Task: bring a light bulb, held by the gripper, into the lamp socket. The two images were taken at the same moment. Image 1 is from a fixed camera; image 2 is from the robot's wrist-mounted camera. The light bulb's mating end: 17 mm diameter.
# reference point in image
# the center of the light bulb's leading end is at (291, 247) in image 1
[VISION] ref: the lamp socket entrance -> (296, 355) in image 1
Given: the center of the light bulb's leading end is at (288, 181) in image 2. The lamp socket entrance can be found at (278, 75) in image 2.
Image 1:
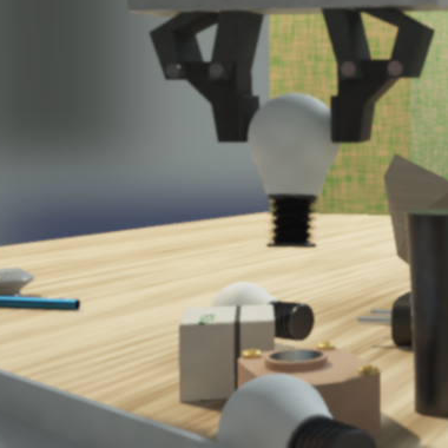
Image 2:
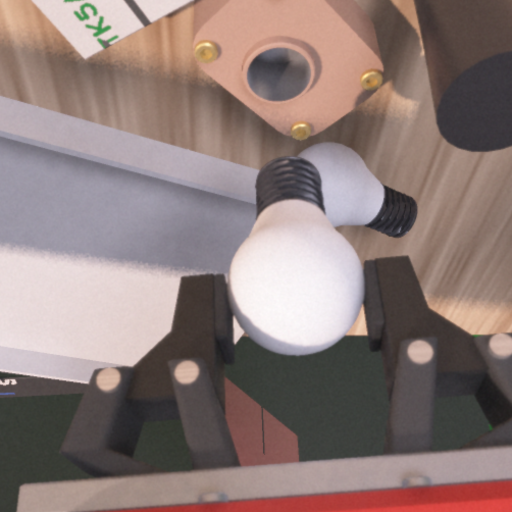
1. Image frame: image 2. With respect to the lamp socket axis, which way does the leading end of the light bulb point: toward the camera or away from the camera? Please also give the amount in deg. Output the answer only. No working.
Away, 7 deg
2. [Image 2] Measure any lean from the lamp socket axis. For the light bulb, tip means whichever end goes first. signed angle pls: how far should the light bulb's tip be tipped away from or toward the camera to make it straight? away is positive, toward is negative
-7°
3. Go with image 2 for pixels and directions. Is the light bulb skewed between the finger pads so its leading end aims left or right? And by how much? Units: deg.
Right, 1 deg
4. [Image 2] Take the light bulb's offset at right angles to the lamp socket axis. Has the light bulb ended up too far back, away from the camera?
Yes
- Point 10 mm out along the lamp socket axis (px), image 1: (296, 325)
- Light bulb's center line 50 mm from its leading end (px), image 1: (295, 95)
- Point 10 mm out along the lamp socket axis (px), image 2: (281, 99)
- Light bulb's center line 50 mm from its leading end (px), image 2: (299, 339)
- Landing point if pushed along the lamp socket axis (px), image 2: (280, 87)
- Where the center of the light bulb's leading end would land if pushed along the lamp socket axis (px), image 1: (291, 358)
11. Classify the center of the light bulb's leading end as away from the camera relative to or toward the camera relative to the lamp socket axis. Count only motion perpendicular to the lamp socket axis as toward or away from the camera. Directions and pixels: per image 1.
Toward
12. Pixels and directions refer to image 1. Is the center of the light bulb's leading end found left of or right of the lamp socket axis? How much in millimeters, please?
Left, 1.4 mm
